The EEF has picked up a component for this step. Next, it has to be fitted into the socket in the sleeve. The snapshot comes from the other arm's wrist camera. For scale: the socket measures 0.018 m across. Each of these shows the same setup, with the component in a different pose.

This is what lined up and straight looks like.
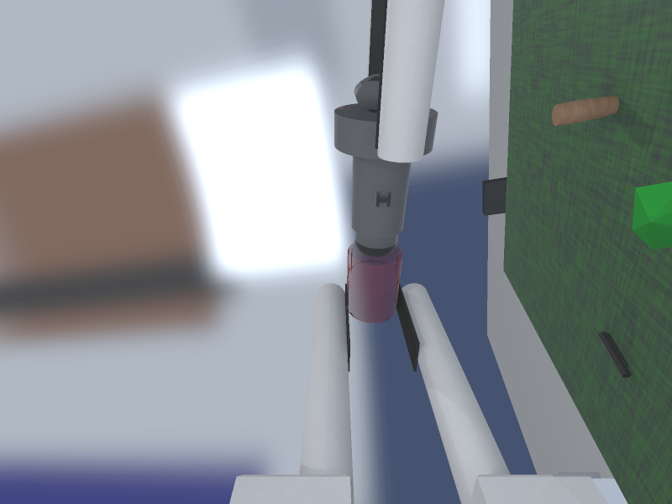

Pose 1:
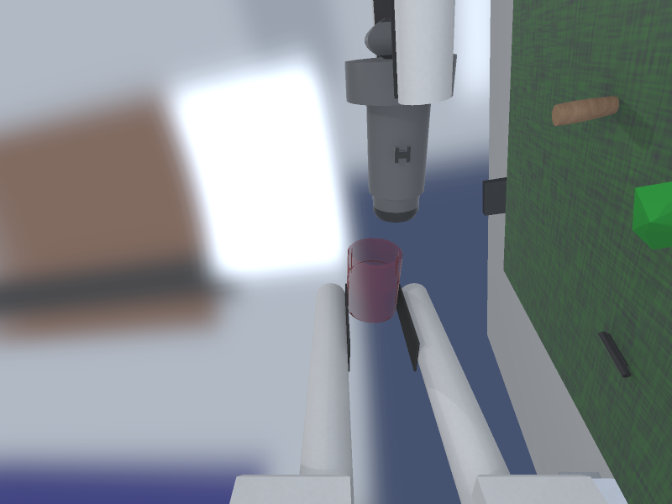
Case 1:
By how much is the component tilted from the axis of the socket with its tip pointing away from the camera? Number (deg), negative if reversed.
-1
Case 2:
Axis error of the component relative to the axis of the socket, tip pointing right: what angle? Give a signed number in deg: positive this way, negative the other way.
+4
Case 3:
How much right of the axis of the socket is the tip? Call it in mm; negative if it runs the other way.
+6
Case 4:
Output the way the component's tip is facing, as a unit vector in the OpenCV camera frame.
[0.07, 0.85, 0.52]

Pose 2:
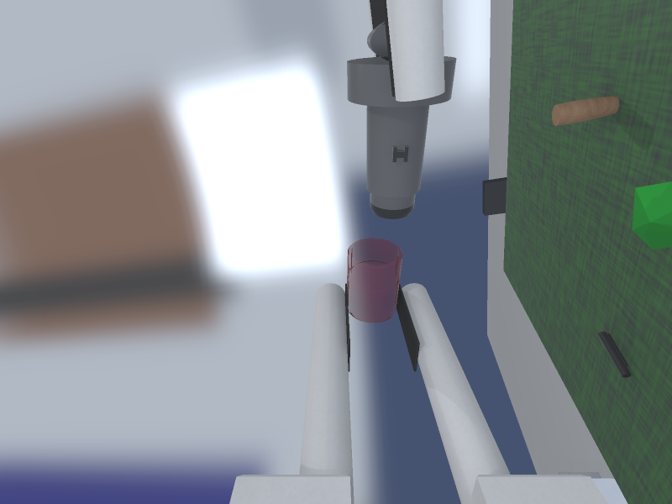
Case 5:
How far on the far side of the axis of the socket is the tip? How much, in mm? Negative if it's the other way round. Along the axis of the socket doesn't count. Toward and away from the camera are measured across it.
+4
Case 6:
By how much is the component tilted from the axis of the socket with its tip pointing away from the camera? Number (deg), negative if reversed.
+1
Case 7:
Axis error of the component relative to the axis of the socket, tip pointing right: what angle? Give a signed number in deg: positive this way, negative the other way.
+2
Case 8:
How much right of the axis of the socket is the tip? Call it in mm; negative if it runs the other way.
+5
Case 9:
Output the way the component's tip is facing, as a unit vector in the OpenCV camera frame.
[0.04, 0.84, 0.54]

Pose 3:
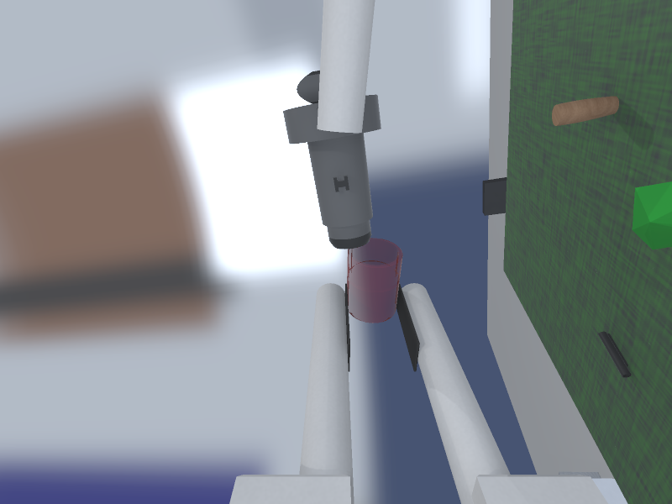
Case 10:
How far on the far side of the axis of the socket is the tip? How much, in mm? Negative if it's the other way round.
-1
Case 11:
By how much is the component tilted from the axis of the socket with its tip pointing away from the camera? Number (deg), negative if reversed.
-11
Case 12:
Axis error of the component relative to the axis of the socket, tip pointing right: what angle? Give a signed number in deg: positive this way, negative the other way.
+10
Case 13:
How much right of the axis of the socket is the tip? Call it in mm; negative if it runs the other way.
-9
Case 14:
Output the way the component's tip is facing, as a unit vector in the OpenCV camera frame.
[0.16, 0.92, 0.35]

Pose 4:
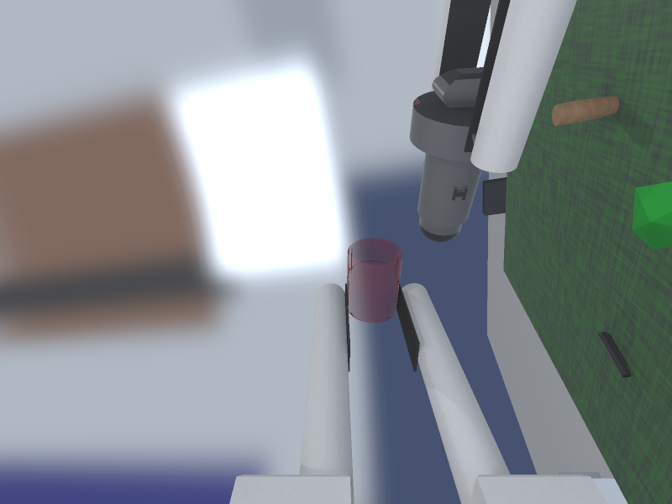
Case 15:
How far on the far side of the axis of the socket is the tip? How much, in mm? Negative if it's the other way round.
+14
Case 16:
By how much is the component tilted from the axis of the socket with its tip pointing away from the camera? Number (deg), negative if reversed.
+10
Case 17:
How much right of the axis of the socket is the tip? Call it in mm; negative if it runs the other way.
+23
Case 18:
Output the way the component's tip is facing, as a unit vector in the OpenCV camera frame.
[0.03, 0.73, 0.68]

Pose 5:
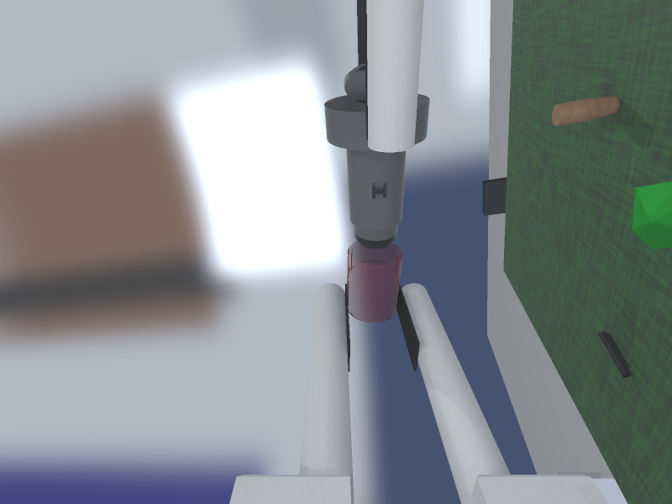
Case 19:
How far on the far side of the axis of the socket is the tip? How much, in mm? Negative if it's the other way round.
+1
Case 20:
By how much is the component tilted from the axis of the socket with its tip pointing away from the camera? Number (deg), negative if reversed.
+1
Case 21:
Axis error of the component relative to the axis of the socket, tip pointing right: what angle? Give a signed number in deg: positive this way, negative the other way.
+3
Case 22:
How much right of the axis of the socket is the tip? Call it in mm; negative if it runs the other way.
0
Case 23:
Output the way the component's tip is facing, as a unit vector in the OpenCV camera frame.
[0.06, 0.83, 0.55]

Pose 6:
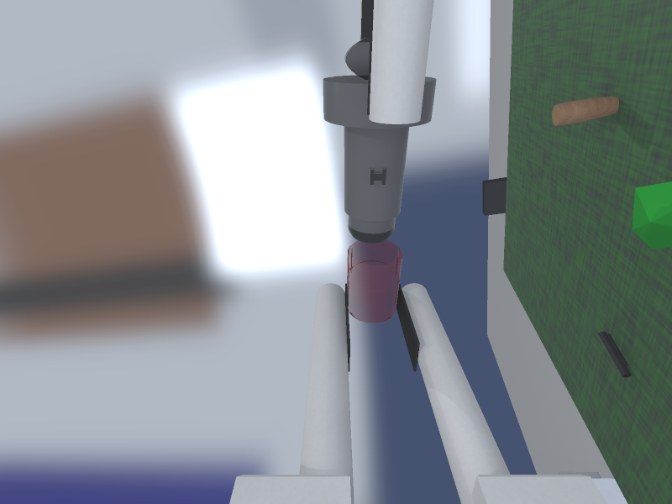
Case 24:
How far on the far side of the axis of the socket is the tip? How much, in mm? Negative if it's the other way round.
-6
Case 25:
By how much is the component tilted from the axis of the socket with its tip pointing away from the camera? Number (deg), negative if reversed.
-2
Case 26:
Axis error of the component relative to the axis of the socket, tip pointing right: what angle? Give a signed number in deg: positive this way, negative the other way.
+1
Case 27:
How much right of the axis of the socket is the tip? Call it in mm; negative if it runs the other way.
-2
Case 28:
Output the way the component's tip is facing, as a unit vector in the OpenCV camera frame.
[0.01, 0.86, 0.51]

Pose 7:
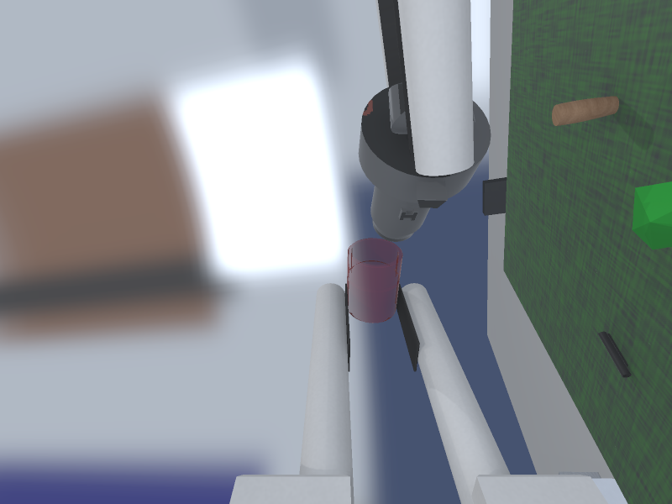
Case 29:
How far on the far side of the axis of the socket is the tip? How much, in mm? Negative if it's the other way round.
+2
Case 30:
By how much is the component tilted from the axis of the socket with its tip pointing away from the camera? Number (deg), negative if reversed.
+32
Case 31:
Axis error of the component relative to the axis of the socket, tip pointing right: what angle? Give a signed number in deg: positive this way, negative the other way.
-5
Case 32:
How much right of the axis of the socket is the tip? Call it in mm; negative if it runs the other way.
+6
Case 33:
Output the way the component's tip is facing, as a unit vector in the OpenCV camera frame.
[-0.01, 0.43, 0.90]
